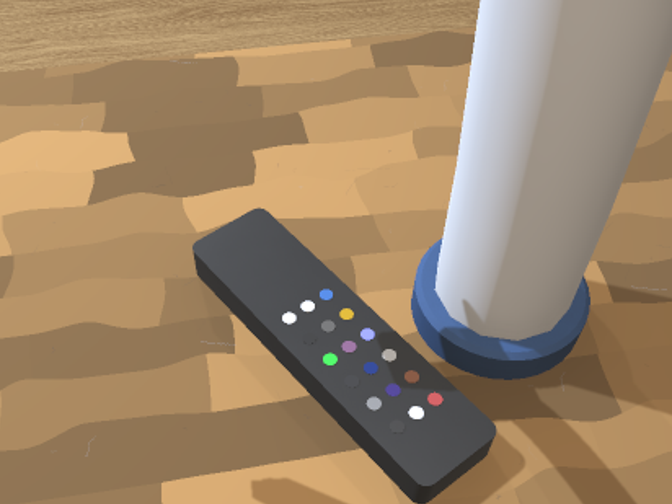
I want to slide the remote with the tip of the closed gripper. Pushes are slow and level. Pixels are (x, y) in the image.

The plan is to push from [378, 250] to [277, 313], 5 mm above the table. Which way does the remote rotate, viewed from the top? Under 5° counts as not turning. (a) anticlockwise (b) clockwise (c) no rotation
a
